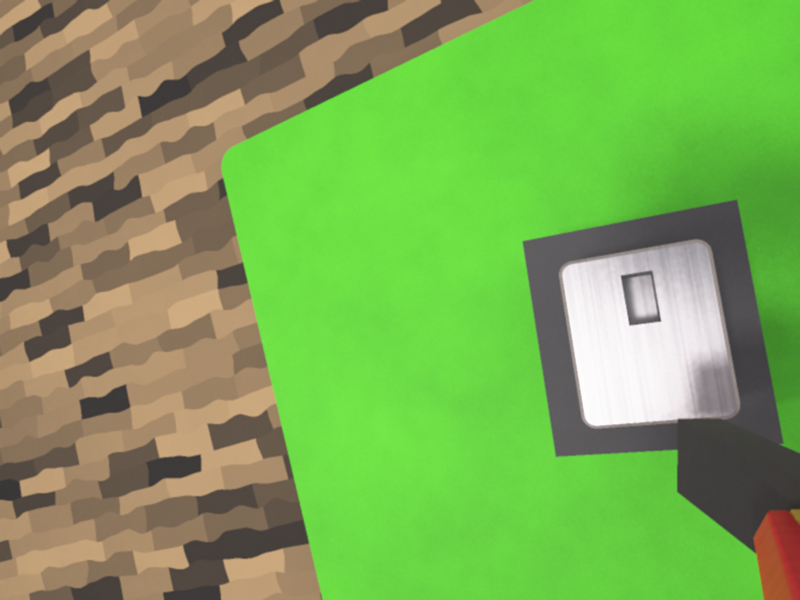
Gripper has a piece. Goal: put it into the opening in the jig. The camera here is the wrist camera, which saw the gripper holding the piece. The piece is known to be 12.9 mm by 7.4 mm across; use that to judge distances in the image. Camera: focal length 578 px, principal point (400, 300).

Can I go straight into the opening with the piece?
Not yet. Tilt the piece's top 21° to the left and 4° toward the top of the picture, pivoting on its tip. Twist it 8° anticlockwise, as seen from its top. Move the piece 8.2 mm to the left and 29.2 mm toward the top of the picture. Then push it straight in.

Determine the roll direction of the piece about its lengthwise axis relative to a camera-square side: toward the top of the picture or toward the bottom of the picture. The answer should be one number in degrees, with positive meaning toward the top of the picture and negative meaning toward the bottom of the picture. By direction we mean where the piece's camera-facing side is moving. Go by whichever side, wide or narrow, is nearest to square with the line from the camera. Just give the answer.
-31
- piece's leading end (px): (698, 455)
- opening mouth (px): (640, 298)
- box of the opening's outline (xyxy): [620, 270, 661, 325]
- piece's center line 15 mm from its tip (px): (749, 485)
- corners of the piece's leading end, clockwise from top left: (677, 418), (720, 418), (720, 492), (677, 492)
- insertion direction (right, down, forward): [0.37, 0.03, 0.93]
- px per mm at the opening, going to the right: 4.3

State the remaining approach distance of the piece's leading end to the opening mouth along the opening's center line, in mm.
Can't tell exactly from nearly end-on: probably 33 to 50 mm. A look from the side would help.
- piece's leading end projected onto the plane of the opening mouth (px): (678, 415)
